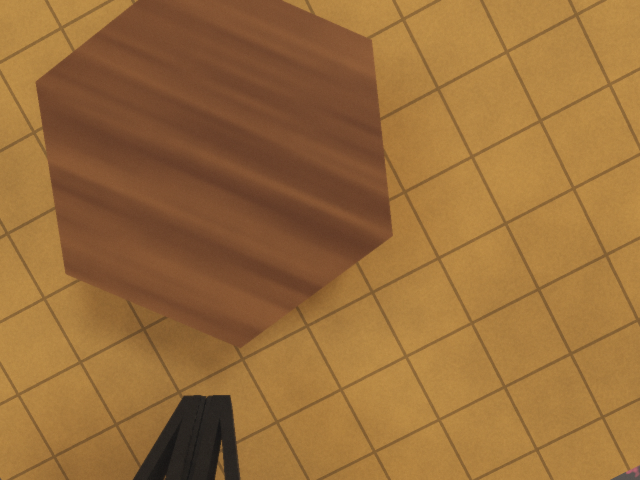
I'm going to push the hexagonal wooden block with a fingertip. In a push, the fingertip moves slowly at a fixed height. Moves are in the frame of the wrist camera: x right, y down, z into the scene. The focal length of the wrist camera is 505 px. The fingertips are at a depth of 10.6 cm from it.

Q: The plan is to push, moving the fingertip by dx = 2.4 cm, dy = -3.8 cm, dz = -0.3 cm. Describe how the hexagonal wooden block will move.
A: It slides, and turns counterclockwise by about 30° (seen from above).

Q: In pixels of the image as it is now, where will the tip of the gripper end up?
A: (323, 219)
